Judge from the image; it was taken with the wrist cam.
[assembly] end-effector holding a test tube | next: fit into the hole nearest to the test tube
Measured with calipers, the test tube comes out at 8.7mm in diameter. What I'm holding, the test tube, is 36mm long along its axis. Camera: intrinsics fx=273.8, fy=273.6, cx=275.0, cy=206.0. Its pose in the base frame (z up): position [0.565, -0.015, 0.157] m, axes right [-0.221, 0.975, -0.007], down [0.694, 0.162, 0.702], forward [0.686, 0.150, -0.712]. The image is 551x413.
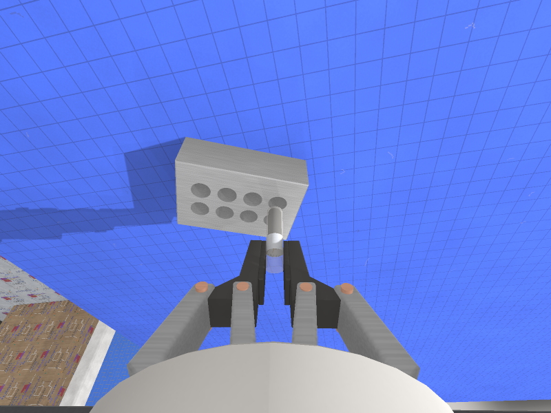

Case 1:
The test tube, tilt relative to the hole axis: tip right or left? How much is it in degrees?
1 degree left

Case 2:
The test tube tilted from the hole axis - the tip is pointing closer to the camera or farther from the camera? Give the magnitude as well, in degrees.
7 degrees closer

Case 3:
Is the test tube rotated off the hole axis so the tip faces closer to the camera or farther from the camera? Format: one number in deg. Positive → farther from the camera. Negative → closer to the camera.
-7

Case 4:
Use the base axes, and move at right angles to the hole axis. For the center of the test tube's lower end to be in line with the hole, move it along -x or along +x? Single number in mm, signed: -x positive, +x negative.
+3.2

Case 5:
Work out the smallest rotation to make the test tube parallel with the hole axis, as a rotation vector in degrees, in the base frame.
[2, -6, 0]

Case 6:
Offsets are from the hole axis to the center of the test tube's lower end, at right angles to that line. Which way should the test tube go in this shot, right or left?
It should go right.

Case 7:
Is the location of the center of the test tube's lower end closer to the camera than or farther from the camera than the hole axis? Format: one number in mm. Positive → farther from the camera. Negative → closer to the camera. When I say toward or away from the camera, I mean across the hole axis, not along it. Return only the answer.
+3.0

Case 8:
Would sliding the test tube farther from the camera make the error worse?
Yes

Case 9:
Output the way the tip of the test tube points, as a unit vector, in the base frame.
[-0.11, -0.03, -0.99]
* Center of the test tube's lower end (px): (274, 210)
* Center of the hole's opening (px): (277, 203)
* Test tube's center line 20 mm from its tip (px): (274, 240)
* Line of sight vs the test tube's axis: 52 degrees
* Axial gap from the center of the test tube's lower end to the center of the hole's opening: 2.5 mm
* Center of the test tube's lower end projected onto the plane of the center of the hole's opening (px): (274, 207)
